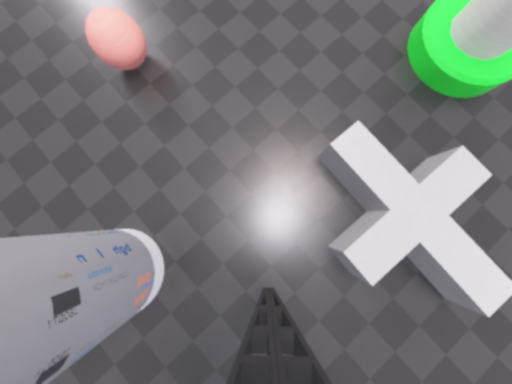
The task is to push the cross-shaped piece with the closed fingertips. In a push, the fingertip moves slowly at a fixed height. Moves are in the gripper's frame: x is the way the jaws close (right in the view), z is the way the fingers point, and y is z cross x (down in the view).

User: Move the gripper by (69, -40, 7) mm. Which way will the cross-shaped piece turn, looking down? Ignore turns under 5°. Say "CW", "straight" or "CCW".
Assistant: straight

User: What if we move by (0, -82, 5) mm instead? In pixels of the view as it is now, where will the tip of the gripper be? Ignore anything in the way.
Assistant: (270, 183)

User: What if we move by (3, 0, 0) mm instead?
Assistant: (271, 294)
